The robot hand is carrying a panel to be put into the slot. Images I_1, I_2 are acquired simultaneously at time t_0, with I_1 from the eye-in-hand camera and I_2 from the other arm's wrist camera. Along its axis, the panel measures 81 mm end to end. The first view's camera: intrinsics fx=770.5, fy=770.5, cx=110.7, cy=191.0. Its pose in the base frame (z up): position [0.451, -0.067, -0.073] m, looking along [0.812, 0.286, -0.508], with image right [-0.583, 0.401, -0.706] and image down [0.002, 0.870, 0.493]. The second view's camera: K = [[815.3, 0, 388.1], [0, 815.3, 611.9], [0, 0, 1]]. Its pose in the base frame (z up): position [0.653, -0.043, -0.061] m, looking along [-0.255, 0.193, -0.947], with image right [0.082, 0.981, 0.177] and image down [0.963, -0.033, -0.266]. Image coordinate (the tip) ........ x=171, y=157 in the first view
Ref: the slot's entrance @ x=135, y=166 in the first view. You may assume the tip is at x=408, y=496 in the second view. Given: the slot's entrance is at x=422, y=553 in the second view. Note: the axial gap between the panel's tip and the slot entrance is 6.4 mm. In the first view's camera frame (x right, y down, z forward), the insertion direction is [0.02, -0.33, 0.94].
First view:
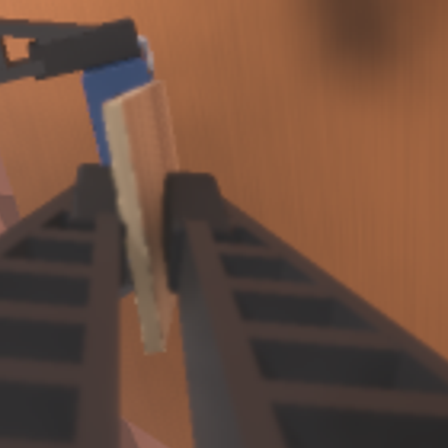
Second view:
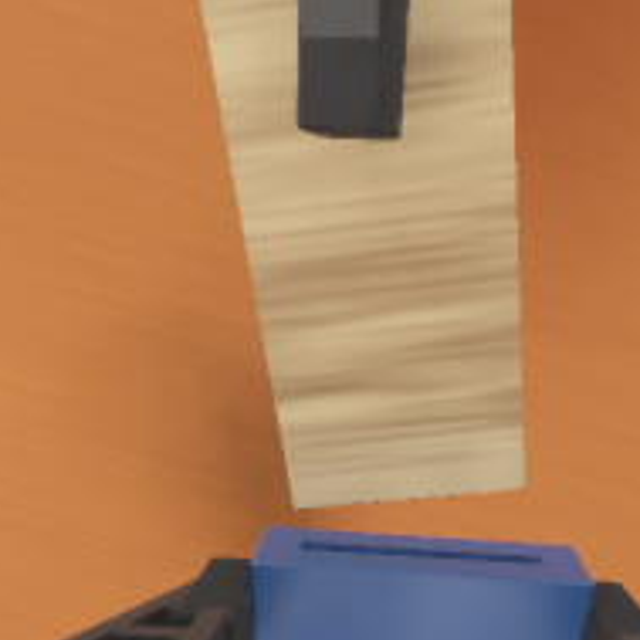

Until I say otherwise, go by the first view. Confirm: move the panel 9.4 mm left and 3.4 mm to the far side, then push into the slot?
Not yet. Swing the panel's rear end 6° right and 10° to the far side, pivoting on its tip. Then make that move, and guide it straight in.

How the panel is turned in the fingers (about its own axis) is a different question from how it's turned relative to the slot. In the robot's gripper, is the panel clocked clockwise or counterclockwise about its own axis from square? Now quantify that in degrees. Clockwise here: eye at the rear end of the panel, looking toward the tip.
counterclockwise, 15°
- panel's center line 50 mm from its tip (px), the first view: x=152, y=193
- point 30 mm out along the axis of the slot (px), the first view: x=137, y=206
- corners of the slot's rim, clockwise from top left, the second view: x=302, y=541, x=540, y=557, x=544, y=564, x=300, y=549
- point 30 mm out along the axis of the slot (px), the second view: x=439, y=361
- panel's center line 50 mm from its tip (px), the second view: x=372, y=160
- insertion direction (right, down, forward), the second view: [-0.07, 0.90, 0.42]
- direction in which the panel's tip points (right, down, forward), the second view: [0.11, 0.86, 0.50]
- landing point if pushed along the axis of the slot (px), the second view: x=405, y=532
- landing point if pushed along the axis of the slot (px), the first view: x=169, y=149

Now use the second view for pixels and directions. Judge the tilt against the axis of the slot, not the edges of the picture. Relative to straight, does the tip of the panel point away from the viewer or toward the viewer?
away

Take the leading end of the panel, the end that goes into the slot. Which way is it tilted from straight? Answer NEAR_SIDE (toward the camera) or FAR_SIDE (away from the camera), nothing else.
FAR_SIDE
